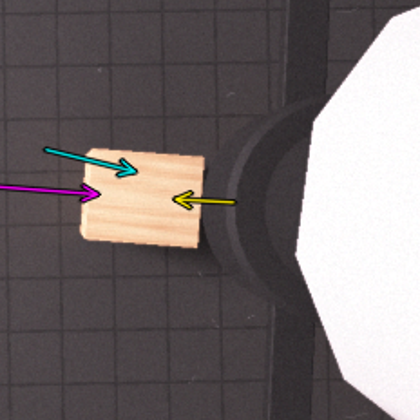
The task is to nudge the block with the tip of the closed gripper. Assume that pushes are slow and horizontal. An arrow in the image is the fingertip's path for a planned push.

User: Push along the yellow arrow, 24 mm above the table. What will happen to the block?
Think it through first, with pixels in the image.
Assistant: The push goes from [233, 202] to [176, 199].
In the image, it goes mostly left.
The center of mass is at [137, 197].
The push's line passes through the center of mass.
Pushing left, through the center of mass, slides it with almost no turn.
Answer: It slides along with almost no turn.
